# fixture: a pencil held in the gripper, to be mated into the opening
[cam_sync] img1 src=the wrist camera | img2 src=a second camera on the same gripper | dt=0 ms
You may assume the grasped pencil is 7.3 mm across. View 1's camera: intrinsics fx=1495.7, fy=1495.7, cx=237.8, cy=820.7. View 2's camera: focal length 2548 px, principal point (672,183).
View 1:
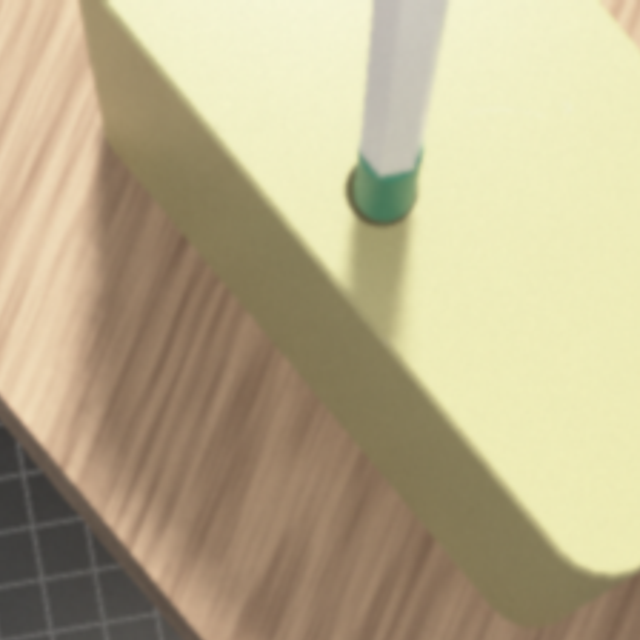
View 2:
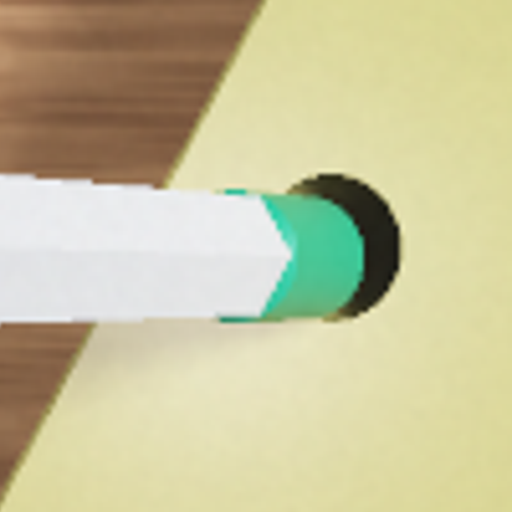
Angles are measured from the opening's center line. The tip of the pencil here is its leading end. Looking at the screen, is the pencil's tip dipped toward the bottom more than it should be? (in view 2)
Yes
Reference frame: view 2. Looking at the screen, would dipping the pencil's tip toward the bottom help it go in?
No
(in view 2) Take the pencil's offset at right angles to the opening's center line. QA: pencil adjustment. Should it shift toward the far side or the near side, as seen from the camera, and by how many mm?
Near side, 0.9 mm
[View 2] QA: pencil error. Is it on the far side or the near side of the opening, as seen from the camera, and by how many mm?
Far side, 0.9 mm
